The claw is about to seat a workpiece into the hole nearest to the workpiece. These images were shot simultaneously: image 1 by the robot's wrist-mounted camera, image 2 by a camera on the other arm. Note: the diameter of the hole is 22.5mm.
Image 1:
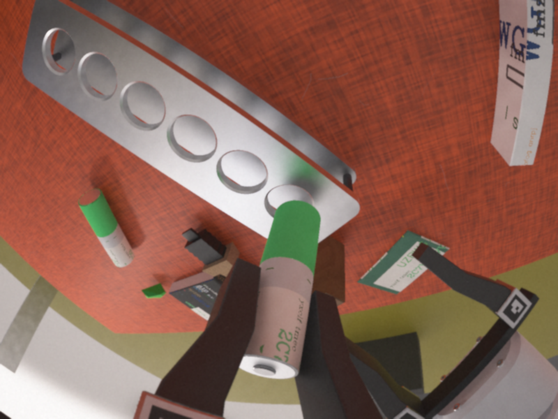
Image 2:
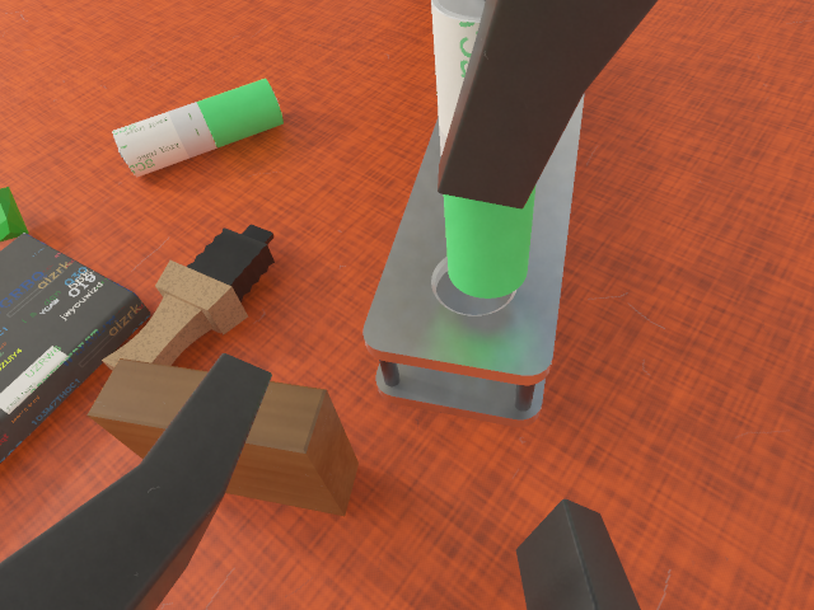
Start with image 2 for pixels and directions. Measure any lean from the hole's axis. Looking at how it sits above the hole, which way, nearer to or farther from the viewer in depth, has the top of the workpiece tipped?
Away from the viewer
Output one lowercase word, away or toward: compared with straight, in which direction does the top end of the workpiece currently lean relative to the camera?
away
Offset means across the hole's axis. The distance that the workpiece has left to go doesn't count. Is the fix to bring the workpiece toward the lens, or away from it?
Away from the lens, 3.8 mm.
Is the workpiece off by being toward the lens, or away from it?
Toward the lens, 3.8 mm.
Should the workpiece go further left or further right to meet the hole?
left
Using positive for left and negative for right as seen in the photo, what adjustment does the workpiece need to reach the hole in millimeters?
+3.5 mm
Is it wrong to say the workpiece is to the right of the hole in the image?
No
